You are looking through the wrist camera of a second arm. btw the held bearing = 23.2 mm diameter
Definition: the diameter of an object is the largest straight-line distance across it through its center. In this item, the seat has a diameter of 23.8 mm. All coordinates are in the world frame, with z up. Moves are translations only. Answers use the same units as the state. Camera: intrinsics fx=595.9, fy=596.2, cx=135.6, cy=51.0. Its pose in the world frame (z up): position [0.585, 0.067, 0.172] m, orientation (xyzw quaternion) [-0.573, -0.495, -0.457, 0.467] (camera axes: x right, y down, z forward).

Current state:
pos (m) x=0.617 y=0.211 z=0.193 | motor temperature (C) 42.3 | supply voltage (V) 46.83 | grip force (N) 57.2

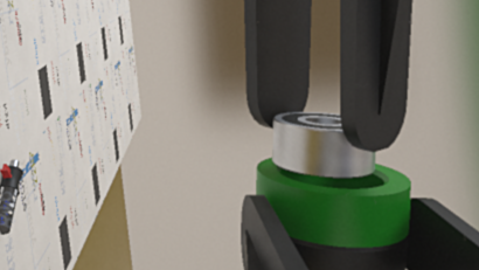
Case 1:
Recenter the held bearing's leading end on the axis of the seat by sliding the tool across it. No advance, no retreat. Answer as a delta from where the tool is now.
x=0.000 y=0.001 z=0.002

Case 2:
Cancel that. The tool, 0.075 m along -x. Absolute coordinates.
x=0.542 y=0.211 z=0.193

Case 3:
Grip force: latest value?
57.2 N
